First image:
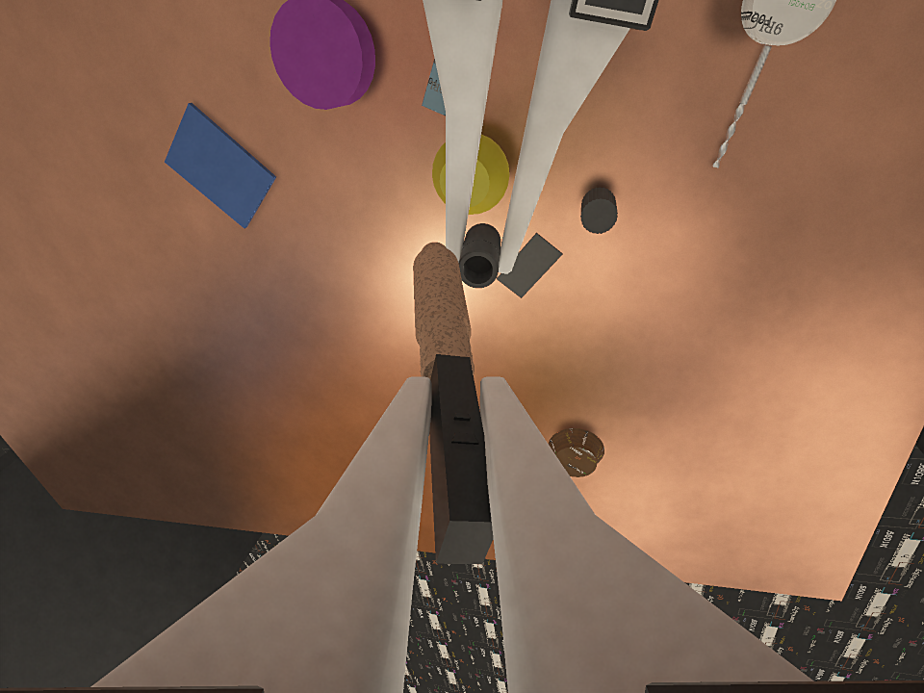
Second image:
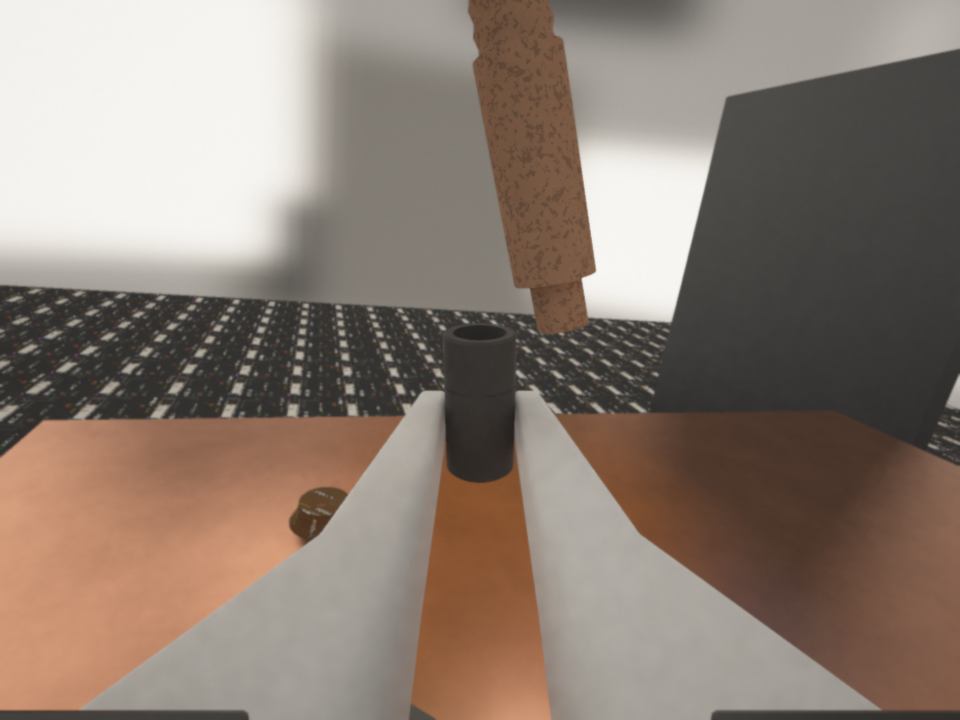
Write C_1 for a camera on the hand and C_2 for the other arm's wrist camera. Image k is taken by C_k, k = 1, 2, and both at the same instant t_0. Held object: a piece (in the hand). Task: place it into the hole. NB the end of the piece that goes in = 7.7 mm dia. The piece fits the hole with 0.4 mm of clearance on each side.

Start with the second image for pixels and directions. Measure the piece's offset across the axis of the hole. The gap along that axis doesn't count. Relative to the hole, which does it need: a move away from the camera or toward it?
away
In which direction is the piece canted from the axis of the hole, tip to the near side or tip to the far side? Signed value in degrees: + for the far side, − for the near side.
-3
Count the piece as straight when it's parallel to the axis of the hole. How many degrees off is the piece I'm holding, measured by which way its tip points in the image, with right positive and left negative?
12°
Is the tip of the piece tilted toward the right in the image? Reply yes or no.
yes
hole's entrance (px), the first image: (477, 270)
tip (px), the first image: (434, 254)
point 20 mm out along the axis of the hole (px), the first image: (472, 302)
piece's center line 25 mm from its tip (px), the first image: (440, 303)
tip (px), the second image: (562, 326)
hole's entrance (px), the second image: (479, 332)
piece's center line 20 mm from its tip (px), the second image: (539, 189)
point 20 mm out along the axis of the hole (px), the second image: (479, 198)
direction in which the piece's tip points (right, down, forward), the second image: [0.20, 0.94, 0.26]
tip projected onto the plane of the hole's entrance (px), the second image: (562, 338)
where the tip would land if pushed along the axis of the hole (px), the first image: (435, 251)
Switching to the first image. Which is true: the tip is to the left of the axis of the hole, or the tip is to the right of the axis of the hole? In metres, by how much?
0.0128 m left
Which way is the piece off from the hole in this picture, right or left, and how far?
Left, 12.8 mm
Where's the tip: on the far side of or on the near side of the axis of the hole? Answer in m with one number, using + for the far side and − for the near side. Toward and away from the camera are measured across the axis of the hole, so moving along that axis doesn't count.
-0.0018
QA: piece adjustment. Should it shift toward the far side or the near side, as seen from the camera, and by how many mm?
Far side, 1.8 mm
